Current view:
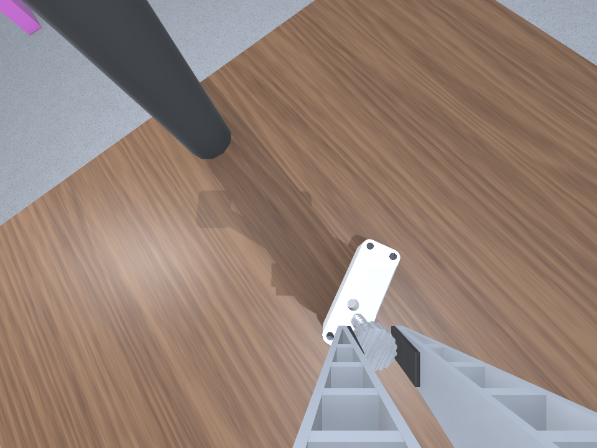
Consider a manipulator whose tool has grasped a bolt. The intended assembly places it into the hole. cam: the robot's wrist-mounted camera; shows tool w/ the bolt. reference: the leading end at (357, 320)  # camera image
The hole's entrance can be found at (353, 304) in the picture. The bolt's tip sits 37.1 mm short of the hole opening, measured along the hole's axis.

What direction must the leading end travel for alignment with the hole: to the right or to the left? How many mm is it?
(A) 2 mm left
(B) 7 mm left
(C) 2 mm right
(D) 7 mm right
C
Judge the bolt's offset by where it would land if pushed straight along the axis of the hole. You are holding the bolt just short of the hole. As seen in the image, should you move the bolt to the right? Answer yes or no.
Yes
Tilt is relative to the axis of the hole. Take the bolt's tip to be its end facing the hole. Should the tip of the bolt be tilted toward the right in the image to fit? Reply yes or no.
yes
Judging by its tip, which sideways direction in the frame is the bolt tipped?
Left
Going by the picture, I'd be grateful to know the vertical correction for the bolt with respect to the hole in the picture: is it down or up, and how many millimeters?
Up, 4 mm
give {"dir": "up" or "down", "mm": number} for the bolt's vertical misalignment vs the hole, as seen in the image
{"dir": "down", "mm": 4}
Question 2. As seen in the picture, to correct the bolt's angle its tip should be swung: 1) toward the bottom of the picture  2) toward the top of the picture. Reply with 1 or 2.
1
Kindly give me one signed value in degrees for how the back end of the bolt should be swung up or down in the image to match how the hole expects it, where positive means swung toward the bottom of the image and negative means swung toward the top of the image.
-13°
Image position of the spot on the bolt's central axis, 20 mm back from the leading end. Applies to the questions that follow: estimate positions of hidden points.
(368, 337)
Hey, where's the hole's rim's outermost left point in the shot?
(347, 304)
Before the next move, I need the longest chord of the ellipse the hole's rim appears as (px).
12 px
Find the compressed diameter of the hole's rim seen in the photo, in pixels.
11 px
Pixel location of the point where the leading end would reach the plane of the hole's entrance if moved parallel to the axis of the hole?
(350, 310)
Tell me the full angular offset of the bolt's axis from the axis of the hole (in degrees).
14°
